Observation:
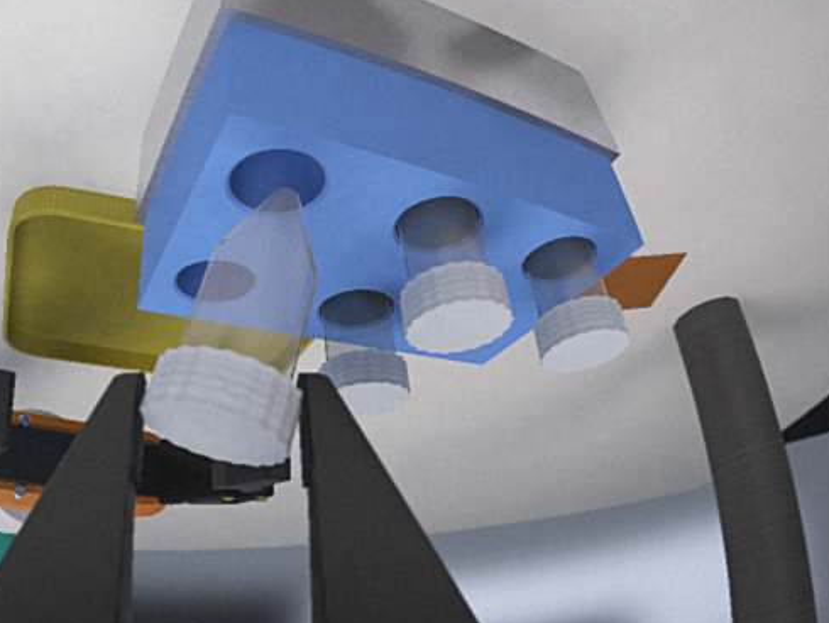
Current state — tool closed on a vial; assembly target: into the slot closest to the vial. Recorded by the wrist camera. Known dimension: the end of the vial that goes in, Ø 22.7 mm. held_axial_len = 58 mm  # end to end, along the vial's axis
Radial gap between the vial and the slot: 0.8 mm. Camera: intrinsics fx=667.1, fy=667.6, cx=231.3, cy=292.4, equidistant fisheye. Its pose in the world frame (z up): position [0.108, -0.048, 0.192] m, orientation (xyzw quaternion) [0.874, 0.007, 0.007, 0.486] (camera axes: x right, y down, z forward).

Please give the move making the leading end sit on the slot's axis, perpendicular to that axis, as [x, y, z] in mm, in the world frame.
[-0.6, -11.9, 0.0]
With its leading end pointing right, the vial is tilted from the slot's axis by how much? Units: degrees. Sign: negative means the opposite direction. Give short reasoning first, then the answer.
Leading end at [287, 196]
50 mm back along its center line: [225, 398]
If it were straight, that would be at [300, 406]
The difference has a component of 74.7 px left
At about 5.39 px/mm, that's 74.7 / 5.39 = 13.9 mm
Its rear end leans asin(13.9 / 50) = 16° that way, so its leading end points right
So: 16
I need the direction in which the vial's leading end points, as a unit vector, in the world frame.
[0.28, 0.02, -0.96]
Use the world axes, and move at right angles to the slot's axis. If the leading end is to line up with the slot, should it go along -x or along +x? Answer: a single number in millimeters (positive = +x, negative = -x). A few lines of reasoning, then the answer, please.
Move right ≈ -2.1 mm, along [0.99, 0.12, 0.00]
Move to the far side ≈ 11.7 mm, along [0.12, -0.99, 0.00]
x: -2.1 × 0.99 + 11.7 × 0.12 = -0.7 mm
So: -0.7
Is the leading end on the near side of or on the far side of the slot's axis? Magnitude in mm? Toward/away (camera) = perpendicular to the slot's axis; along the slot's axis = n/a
Near side, 11.7 mm
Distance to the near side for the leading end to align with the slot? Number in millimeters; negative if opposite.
-11.7
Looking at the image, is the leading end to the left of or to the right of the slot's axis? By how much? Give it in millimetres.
Right, 2.1 mm
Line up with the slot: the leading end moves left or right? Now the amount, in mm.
Left, 2.1 mm
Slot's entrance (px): [277, 185]
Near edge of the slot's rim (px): [274, 152]
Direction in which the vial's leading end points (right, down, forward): [0.27, -0.82, 0.50]
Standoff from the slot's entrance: 13.6 mm
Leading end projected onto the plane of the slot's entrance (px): [283, 152]
